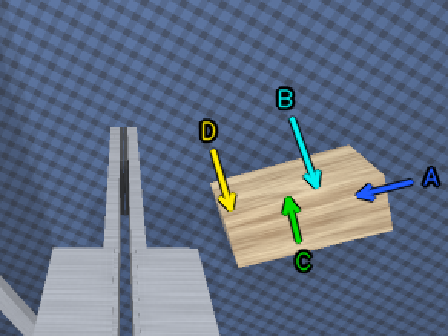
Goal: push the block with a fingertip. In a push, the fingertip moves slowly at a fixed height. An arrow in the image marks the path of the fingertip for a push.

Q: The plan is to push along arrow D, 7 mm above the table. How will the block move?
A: It slides, and turns counterclockwise by about 25° (seen from above).
